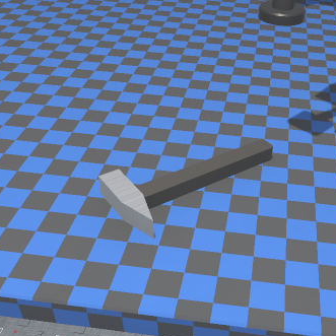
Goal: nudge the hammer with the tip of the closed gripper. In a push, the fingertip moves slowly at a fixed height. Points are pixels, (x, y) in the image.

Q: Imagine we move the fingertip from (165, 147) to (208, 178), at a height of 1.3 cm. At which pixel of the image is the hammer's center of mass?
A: (136, 196)

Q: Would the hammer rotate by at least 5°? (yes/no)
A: yes
